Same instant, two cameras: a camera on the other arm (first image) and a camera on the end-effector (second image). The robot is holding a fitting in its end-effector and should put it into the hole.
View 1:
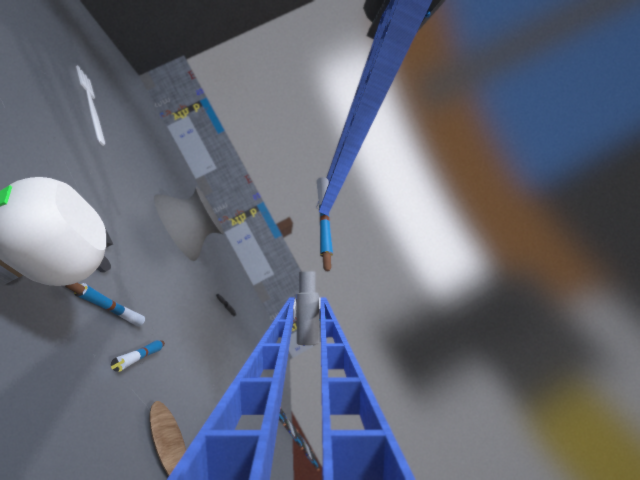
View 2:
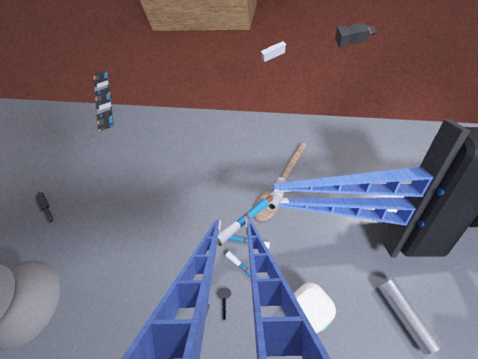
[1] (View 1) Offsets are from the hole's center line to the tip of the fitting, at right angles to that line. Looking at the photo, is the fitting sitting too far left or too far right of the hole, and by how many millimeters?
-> Too far right, 10 mm

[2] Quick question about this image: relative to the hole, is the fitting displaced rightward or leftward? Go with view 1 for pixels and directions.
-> It's displaced rightward.

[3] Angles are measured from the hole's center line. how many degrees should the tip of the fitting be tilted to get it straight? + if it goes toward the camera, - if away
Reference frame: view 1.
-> -22°

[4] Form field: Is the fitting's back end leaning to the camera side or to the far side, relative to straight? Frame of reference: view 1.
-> The back end leans 22° to the far side.

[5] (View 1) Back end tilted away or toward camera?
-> away
